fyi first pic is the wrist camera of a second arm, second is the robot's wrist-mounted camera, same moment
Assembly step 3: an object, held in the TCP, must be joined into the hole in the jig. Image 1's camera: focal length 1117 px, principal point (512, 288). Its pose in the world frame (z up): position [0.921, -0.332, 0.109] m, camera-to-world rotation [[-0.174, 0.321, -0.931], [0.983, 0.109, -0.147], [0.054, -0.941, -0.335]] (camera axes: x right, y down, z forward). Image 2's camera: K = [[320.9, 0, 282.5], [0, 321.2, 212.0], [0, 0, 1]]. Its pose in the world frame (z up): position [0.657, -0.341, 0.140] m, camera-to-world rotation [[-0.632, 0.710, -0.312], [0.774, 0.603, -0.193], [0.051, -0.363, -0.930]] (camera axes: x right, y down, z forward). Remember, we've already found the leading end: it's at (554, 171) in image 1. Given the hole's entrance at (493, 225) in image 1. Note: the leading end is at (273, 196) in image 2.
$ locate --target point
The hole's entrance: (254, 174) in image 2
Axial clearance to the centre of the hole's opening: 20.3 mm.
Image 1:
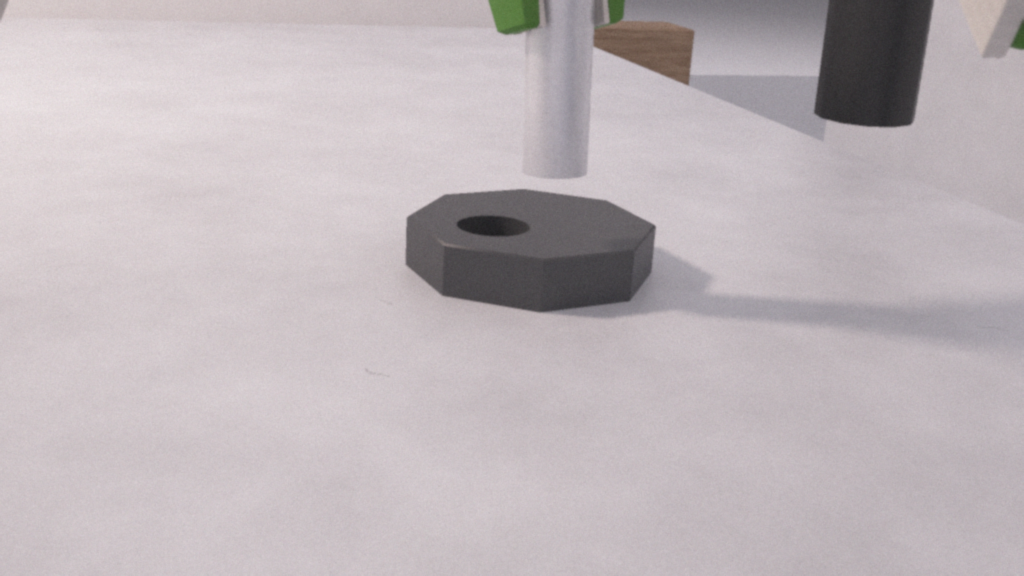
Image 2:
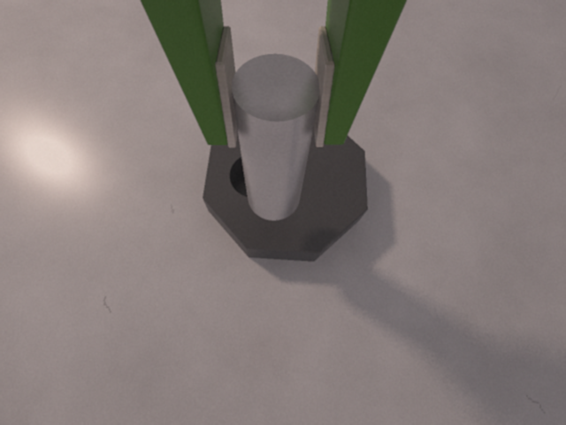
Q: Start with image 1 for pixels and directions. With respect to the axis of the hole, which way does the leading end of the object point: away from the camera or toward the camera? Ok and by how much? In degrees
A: 1 degree toward

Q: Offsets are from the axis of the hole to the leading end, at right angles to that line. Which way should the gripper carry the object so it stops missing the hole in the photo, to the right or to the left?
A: It should carry it to the left.

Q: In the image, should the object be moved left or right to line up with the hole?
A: Left

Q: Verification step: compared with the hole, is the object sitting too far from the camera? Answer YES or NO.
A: NO

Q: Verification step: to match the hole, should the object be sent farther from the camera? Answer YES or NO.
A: YES

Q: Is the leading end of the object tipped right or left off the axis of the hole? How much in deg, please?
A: 2 degrees right

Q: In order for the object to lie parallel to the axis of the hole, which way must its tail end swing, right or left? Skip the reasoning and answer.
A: Right
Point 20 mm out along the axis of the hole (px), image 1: (496, 159)
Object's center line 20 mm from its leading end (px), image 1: (557, 99)
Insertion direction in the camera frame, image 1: [-0.05, 0.94, 0.33]
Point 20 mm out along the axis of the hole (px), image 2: (253, 149)
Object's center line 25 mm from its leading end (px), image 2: (274, 157)
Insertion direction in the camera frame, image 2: [-0.05, 0.36, 0.93]
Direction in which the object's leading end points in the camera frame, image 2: [-0.04, 0.40, 0.92]
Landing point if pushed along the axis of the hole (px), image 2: (272, 216)
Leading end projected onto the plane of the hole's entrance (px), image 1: (549, 241)
